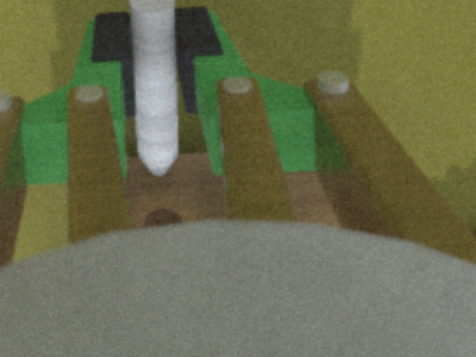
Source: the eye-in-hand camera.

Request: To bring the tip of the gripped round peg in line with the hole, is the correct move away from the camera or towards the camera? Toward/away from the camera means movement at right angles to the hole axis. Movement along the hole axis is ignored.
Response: towards
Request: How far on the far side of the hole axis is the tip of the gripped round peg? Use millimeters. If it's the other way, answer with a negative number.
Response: 6
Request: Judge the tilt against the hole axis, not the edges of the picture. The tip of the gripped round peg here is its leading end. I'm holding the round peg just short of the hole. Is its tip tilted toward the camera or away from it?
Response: Toward the camera.
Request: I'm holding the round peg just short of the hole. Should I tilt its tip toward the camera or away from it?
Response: Away from the camera.
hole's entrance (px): (163, 226)
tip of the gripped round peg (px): (158, 169)
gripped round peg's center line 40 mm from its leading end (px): (152, 25)
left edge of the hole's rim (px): (142, 227)
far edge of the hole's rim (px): (162, 208)
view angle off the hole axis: 38 degrees
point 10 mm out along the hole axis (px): (161, 196)
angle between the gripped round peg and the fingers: 78 degrees
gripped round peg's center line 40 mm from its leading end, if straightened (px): (149, 31)
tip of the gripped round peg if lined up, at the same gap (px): (160, 192)
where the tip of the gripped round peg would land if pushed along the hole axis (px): (160, 203)
